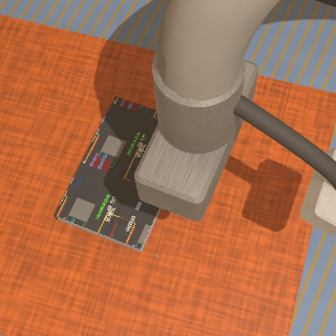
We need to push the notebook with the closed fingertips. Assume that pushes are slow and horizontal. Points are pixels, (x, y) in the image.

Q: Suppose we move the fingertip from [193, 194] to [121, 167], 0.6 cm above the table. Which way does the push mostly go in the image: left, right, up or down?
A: left

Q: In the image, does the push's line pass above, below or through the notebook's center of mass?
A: Through it

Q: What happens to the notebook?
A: It slides along with almost no turn.
